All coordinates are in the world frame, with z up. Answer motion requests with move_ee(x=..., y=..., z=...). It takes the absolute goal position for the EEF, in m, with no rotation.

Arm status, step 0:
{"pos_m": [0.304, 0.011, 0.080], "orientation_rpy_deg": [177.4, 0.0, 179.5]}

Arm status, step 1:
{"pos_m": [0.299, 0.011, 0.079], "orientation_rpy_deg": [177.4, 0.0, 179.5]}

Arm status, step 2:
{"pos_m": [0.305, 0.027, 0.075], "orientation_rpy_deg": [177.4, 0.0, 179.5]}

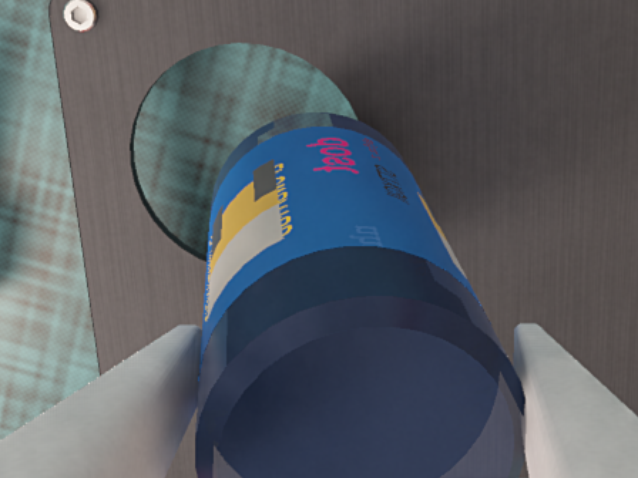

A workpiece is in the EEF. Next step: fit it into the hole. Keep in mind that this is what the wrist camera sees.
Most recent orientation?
[177.4, 0.0, 179.5]

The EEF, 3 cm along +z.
move_ee(x=0.305, y=0.027, z=0.105)

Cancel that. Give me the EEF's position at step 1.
[0.299, 0.011, 0.079]
